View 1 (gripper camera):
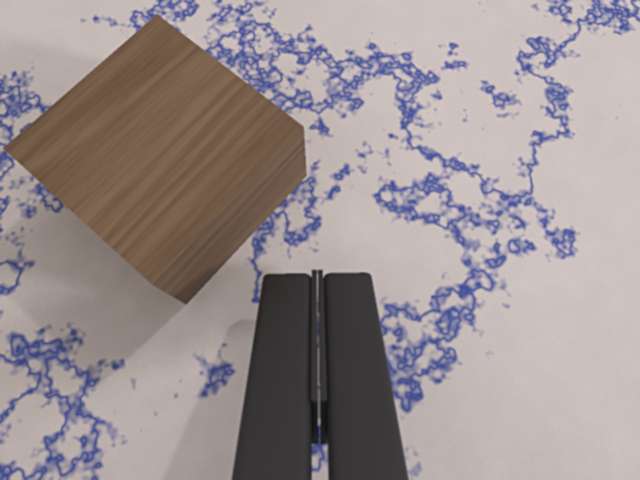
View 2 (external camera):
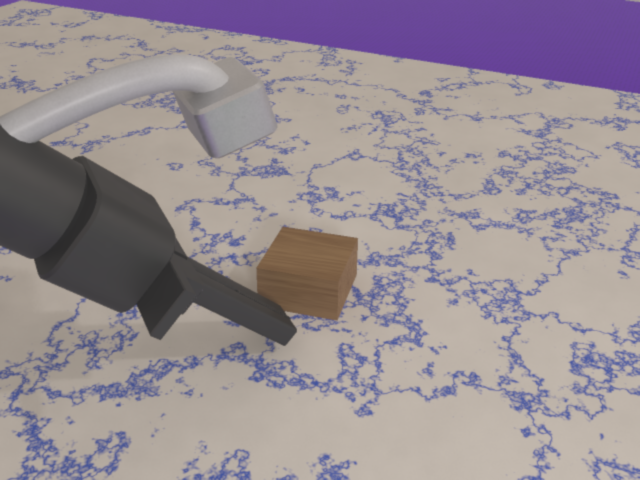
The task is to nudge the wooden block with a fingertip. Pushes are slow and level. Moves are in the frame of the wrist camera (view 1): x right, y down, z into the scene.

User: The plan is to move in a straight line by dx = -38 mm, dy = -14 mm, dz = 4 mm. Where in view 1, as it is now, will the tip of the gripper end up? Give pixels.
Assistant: (158, 229)

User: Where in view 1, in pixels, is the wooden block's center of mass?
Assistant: (172, 163)

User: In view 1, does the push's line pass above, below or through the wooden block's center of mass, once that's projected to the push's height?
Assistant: Below it

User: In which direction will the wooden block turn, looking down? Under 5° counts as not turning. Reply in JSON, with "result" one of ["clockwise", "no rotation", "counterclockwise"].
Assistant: {"result": "clockwise"}
